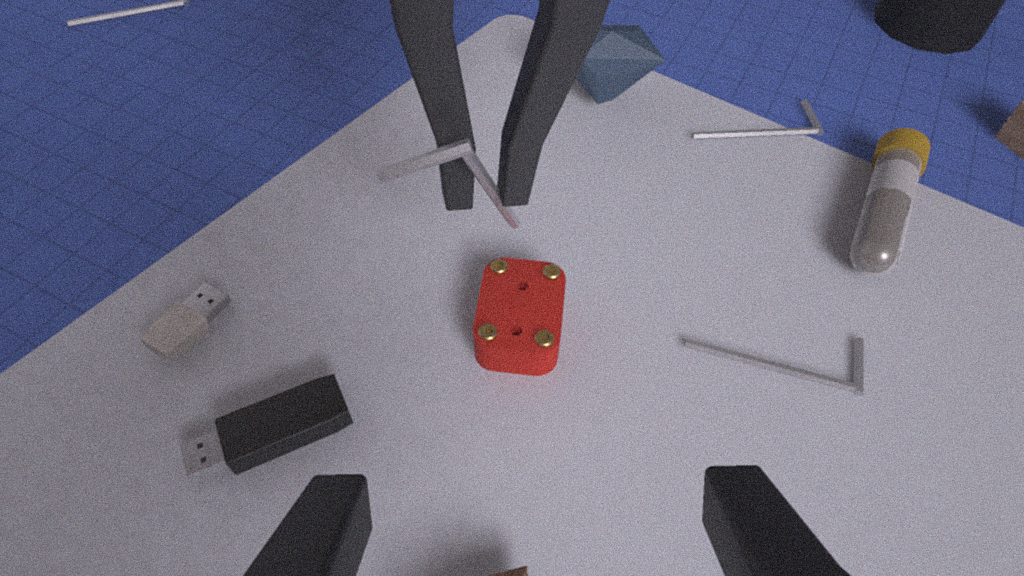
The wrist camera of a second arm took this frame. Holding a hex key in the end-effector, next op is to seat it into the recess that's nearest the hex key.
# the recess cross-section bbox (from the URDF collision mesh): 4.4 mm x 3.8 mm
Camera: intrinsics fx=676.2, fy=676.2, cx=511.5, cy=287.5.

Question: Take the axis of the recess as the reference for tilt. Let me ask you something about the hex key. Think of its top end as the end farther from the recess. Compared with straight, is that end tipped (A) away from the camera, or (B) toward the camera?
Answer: B
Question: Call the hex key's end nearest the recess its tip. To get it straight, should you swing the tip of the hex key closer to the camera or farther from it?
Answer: closer
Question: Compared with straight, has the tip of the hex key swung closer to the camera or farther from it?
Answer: farther
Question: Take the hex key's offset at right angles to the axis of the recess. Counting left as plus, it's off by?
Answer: 3 mm
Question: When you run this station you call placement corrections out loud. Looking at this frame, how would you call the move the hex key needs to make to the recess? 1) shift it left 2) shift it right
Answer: 2
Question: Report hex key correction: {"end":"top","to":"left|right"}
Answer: {"end":"top","to":"right"}
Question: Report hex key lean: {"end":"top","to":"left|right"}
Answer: {"end":"top","to":"left"}
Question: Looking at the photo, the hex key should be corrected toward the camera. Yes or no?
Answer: No
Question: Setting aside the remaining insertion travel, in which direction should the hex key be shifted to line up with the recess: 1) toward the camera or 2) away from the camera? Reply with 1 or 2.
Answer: 2
